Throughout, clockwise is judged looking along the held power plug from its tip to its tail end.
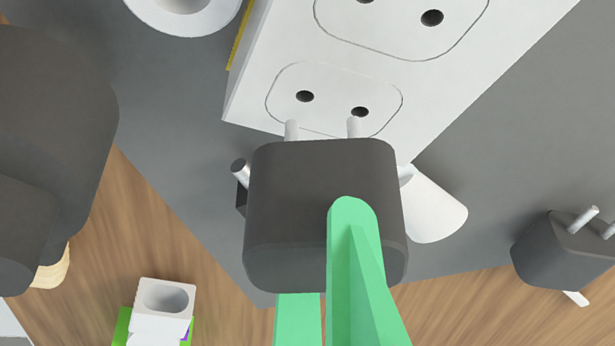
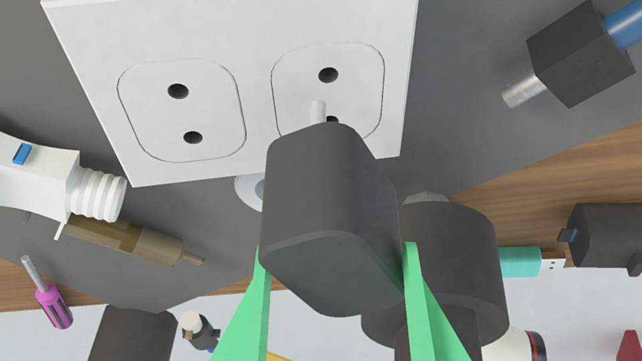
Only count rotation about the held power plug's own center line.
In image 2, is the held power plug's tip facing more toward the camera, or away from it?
Away
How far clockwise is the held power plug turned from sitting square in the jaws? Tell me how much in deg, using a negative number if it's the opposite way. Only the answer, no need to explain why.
25
